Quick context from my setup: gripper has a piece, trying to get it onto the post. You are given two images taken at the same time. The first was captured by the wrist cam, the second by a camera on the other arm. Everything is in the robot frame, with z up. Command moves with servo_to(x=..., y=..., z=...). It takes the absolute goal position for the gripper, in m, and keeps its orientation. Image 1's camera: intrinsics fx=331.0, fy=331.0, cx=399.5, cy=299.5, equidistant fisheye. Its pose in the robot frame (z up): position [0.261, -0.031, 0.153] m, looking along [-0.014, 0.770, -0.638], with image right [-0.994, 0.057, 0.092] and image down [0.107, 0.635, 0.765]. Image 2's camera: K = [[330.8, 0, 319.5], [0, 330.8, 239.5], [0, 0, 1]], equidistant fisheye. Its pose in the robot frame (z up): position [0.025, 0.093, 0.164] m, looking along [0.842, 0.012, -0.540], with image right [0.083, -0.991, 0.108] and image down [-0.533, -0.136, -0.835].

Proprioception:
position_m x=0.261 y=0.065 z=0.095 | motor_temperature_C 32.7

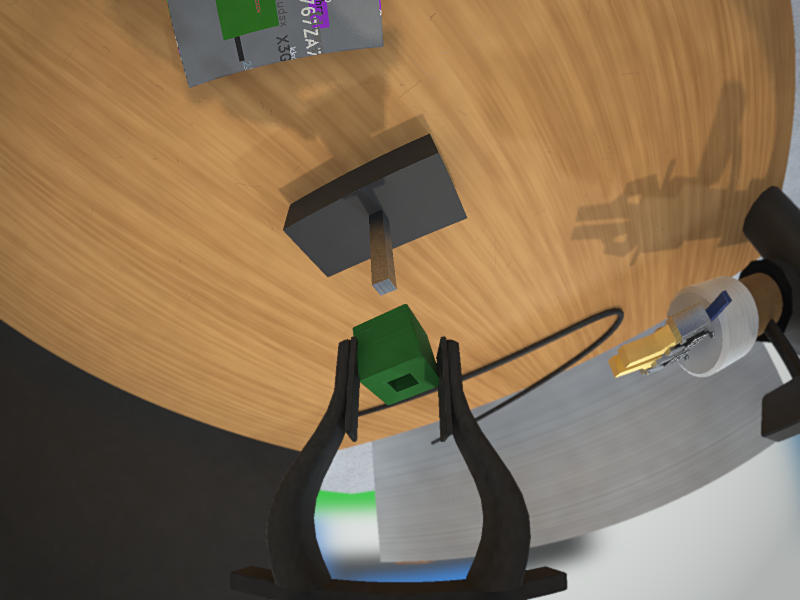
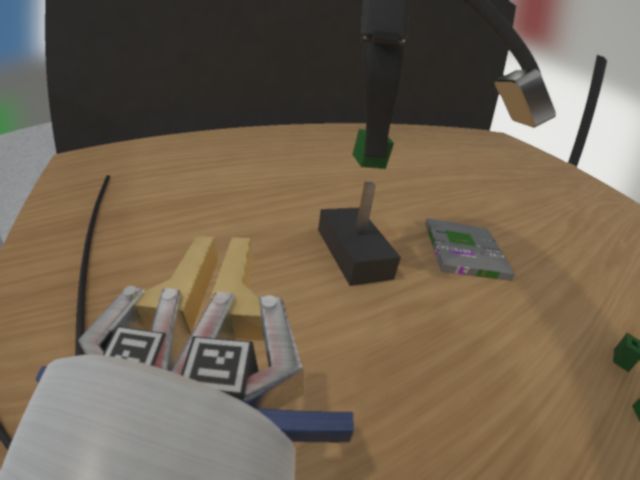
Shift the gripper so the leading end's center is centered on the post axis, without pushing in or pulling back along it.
servo_to(x=0.262, y=0.061, z=0.095)

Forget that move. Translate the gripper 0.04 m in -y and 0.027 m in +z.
servo_to(x=0.261, y=0.025, z=0.122)
